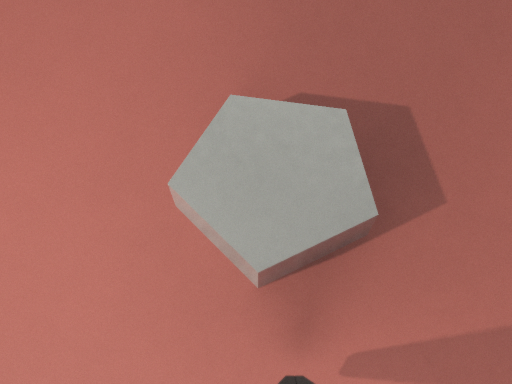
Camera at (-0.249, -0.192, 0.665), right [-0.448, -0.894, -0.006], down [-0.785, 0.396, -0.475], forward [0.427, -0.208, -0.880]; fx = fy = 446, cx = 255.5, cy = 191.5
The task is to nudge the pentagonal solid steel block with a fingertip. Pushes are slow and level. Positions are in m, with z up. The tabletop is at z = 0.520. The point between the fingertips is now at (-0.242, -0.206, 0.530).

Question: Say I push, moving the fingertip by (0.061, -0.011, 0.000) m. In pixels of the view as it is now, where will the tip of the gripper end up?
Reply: (235, 194)

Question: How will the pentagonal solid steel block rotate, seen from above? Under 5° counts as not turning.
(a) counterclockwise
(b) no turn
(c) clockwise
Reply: c
